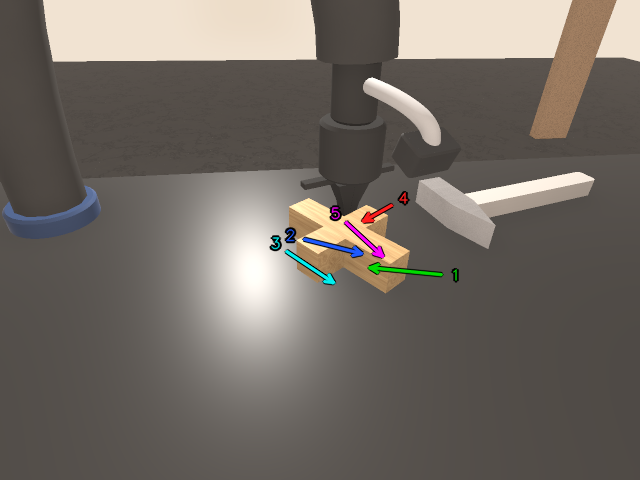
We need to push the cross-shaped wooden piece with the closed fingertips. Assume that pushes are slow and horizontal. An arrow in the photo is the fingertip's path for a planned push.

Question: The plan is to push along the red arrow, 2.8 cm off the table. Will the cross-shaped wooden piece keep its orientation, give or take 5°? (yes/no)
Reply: yes
